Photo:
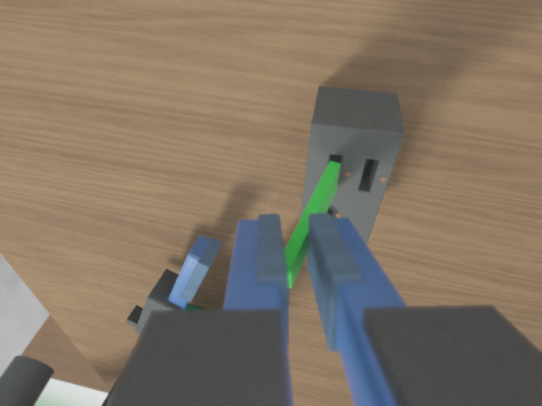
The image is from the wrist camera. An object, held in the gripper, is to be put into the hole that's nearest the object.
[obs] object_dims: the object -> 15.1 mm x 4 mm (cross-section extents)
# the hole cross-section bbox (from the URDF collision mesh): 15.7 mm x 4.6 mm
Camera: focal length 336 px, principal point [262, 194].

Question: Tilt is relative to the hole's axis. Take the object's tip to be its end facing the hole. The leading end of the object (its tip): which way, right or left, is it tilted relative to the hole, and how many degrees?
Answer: Right, 15°
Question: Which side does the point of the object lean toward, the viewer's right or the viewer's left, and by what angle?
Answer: The viewer's right, 15°
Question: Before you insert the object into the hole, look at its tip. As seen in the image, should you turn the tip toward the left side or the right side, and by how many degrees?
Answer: The left side, 15 degrees
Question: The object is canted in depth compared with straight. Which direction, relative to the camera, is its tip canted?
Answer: Toward the camera
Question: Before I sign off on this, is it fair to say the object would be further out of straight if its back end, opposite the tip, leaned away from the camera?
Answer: Yes
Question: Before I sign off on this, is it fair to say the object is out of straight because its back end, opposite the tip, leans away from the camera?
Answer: Yes
